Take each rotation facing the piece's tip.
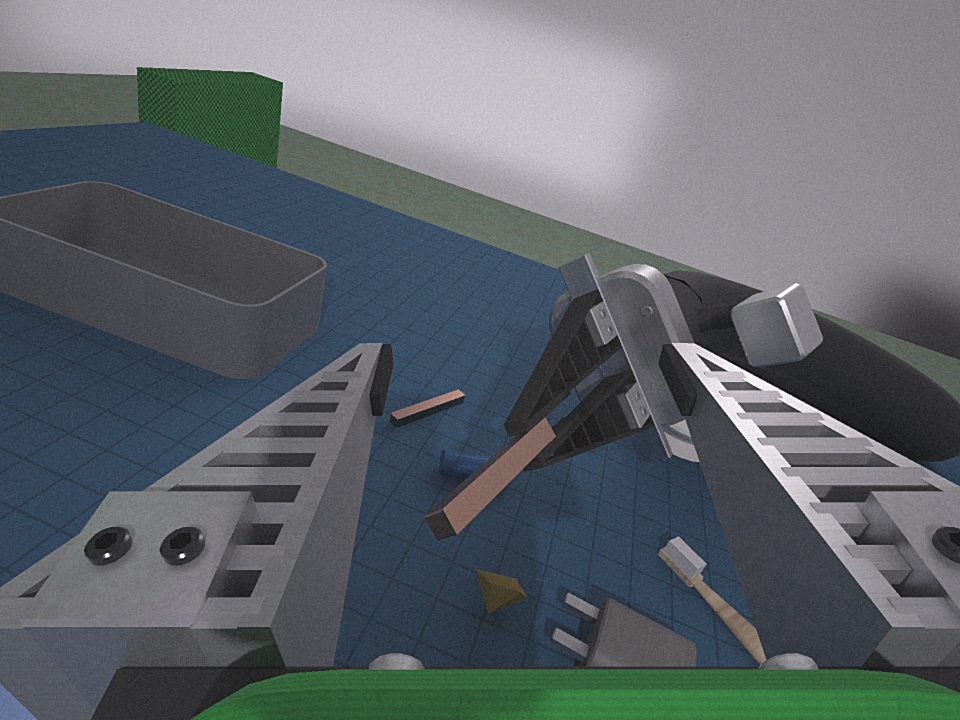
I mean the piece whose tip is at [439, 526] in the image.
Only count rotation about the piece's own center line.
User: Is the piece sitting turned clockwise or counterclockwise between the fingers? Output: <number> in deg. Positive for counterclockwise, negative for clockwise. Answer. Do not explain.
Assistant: 7.0
